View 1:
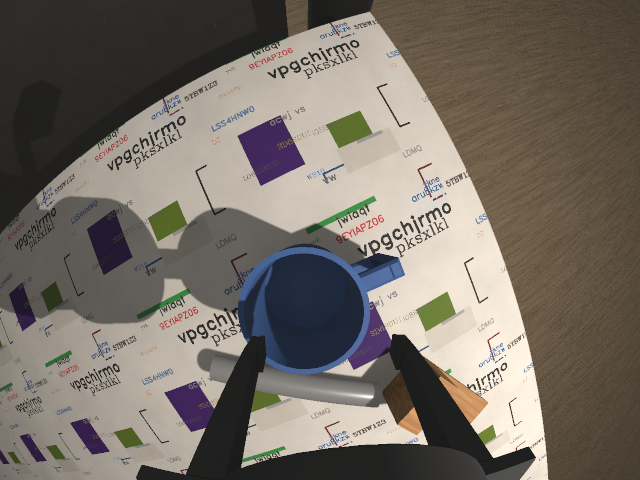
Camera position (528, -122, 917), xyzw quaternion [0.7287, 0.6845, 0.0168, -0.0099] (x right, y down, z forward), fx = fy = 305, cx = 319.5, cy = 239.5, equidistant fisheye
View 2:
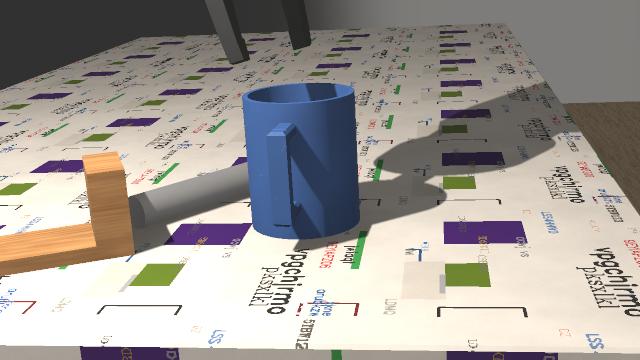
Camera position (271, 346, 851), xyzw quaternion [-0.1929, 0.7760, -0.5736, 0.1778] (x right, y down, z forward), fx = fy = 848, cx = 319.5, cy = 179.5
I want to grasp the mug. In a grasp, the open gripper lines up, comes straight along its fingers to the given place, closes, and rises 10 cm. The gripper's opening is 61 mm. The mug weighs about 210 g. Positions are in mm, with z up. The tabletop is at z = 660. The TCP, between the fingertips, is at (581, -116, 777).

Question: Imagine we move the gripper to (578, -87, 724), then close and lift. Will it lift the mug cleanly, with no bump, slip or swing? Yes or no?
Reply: Yes

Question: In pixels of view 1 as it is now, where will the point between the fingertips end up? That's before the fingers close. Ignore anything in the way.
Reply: (368, 310)

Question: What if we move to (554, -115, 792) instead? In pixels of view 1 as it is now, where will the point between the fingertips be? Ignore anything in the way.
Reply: (330, 298)

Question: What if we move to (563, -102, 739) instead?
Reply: (346, 294)

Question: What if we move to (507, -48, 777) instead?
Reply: (453, 186)

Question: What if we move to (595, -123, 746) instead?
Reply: (315, 351)
